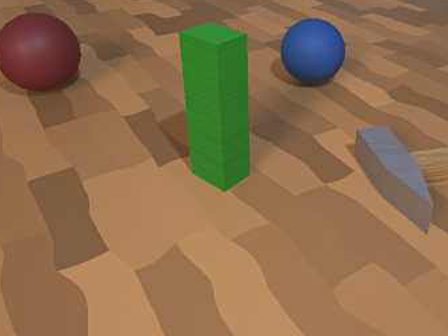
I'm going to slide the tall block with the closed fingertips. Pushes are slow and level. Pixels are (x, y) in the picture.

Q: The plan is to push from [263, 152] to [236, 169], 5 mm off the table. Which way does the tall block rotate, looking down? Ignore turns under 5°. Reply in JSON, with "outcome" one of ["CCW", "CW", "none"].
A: {"outcome": "CW"}
